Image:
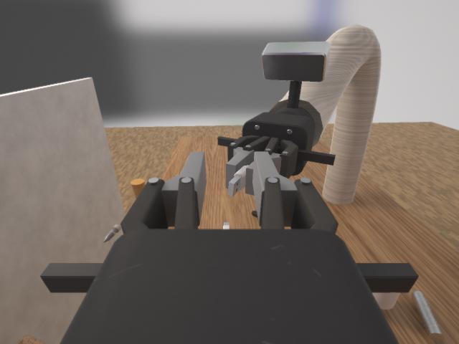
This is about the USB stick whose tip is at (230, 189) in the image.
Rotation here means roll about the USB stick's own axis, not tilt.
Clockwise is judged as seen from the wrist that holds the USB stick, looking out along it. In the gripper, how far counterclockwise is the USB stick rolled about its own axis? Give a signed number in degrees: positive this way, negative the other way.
6
